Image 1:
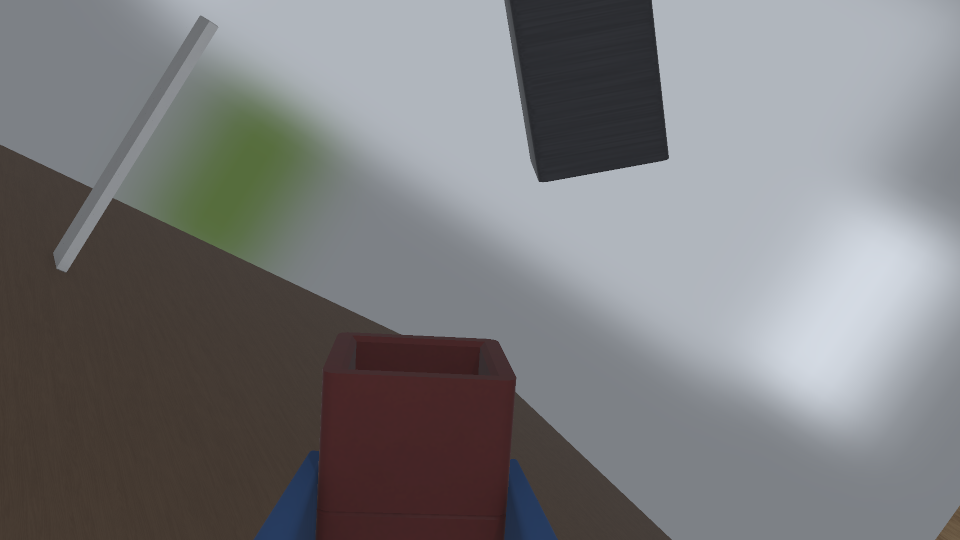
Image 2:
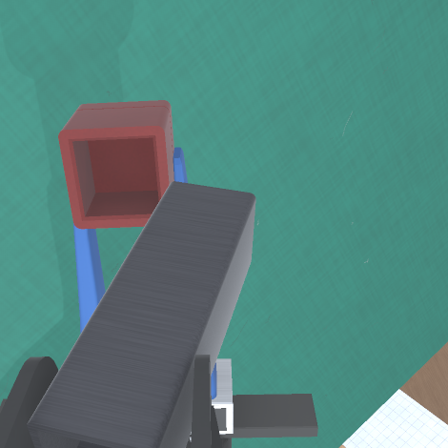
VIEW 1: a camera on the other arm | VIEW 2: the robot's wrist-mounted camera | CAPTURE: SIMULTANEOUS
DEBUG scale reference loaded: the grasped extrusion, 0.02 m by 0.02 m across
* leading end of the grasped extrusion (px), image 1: (595, 159)
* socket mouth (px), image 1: (419, 353)
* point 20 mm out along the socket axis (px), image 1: (426, 232)
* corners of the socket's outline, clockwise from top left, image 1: (356, 336), (480, 342), (492, 374), (347, 367)
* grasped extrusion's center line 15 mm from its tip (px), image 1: (582, 65)
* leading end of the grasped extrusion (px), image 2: (211, 224)
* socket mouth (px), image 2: (117, 179)
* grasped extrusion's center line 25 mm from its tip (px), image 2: (180, 292)
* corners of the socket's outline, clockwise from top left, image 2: (71, 142), (152, 138), (159, 214), (84, 217)
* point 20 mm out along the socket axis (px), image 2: (106, 207)
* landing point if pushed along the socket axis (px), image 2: (211, 175)
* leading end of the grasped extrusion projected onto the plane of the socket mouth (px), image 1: (578, 361)
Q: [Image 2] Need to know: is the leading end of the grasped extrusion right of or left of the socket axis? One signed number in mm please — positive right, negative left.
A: 25.5
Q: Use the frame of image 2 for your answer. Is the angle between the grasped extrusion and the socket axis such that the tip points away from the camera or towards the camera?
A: towards
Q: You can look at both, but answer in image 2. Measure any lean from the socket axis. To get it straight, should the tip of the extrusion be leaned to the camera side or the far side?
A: Lean it 14° to the far side.
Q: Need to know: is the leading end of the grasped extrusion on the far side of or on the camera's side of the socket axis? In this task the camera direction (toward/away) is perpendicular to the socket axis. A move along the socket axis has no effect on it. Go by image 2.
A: camera's side
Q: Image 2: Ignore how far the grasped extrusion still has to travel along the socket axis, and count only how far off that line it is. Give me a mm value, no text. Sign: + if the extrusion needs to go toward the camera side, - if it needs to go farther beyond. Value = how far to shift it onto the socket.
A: -7.2
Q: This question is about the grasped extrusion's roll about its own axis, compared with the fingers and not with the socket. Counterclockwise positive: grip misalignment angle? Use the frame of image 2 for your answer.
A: -2°
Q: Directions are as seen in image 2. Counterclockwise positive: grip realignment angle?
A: +2°
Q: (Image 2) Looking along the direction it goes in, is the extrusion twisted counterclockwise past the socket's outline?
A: No.
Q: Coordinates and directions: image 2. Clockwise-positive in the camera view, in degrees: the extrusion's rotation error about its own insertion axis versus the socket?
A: 5°
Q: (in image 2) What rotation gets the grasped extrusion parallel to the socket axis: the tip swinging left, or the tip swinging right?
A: left
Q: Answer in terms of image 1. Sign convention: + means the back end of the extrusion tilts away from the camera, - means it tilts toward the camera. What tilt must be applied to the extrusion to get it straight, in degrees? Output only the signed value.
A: +12
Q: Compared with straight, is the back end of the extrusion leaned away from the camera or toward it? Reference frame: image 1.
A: Toward the camera
